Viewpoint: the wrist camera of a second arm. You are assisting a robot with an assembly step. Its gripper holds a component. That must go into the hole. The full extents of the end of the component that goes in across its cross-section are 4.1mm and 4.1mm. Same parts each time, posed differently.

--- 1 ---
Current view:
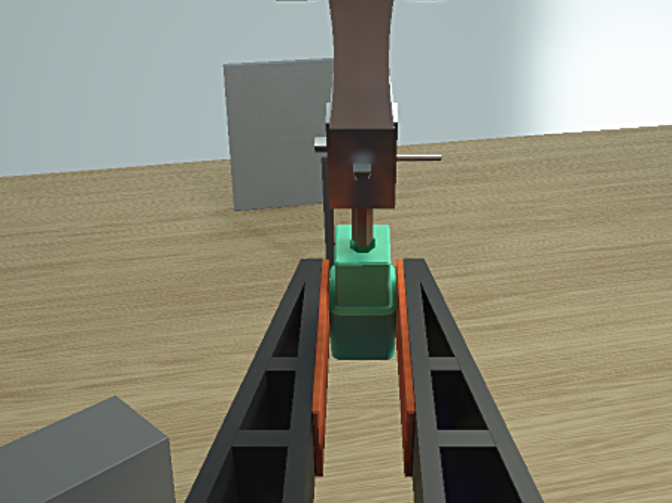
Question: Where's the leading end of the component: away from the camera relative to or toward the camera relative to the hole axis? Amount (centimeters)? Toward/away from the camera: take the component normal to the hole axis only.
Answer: 0.0 cm
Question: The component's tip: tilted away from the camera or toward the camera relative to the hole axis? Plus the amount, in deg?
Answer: 0°
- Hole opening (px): (362, 243)
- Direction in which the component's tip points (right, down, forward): [0.01, 0.78, 0.63]

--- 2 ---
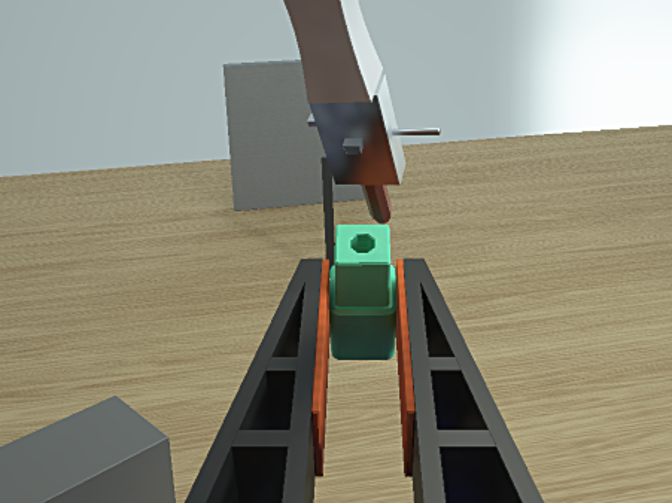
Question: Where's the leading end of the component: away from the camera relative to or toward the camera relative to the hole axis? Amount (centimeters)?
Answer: 0.0 cm
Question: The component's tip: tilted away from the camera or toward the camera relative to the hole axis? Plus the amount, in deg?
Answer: Away, 1°
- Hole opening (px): (362, 243)
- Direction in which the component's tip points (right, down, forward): [0.22, 0.75, 0.62]

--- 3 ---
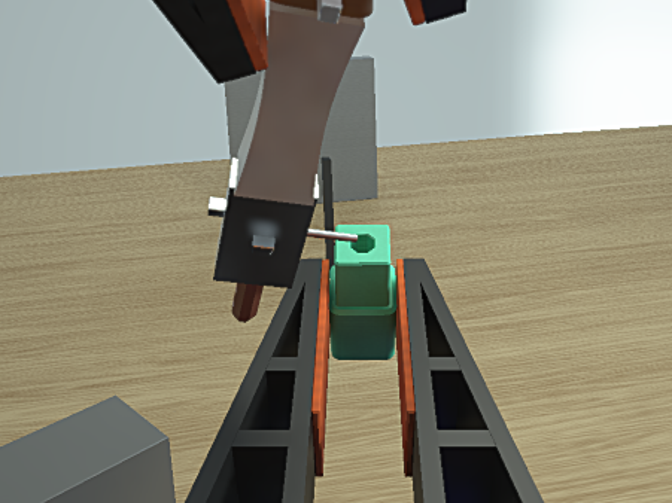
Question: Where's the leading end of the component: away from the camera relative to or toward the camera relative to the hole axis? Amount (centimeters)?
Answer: Toward, 2.1 cm
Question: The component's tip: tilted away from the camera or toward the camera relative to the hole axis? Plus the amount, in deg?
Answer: Away, 2°
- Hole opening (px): (362, 243)
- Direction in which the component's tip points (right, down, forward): [-0.23, 0.75, 0.62]
